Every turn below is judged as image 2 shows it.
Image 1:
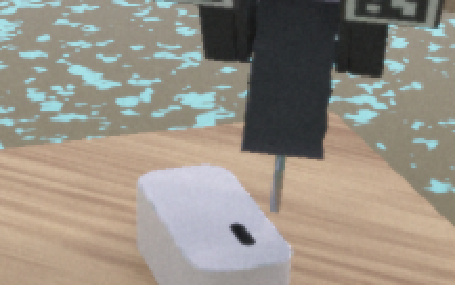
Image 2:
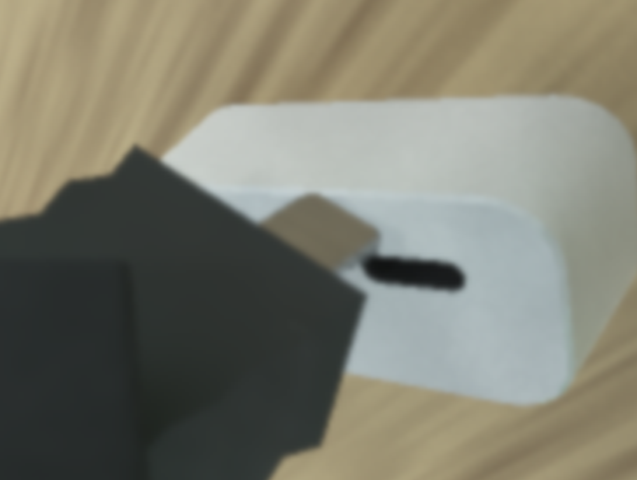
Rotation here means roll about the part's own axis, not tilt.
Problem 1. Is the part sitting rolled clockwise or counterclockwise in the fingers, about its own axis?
counterclockwise
